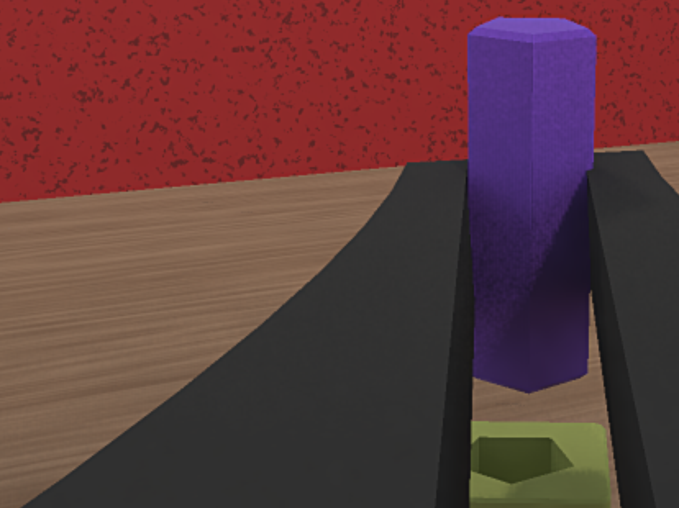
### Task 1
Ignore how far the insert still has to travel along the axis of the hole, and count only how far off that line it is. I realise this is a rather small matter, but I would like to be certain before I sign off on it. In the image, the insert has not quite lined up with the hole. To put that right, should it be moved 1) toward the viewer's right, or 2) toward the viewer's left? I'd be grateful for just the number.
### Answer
2

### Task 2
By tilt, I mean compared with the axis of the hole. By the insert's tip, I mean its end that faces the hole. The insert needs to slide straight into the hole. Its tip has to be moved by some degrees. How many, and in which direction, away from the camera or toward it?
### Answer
3 degrees, toward the camera.

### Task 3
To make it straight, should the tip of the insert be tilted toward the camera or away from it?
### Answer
The tip should be tilted 3° toward the camera.
